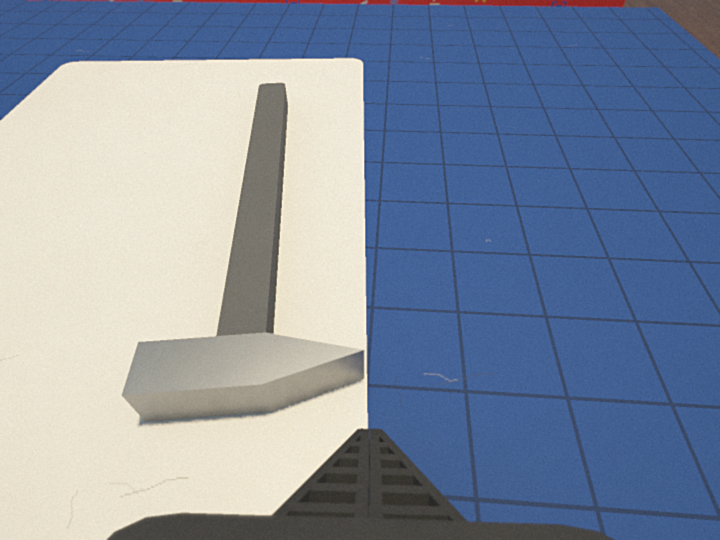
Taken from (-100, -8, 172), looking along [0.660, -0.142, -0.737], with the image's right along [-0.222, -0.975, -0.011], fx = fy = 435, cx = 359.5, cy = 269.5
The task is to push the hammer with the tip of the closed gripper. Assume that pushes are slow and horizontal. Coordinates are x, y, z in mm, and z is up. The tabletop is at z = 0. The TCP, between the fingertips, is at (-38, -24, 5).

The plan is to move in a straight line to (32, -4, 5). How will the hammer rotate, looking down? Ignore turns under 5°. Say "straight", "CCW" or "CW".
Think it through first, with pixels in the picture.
The push goes from (369, 440) to (295, 308).
In the picture, it goes mostly up.
The center of mass is at (238, 334). Projected to the push's height, it's at (241, 342).
The push's line passes right of the center of mass.
Pushing up, right of the center of mass, turns it counterclockwise.
Answer: CCW

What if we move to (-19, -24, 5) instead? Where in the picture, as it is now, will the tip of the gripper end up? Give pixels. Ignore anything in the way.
(358, 395)
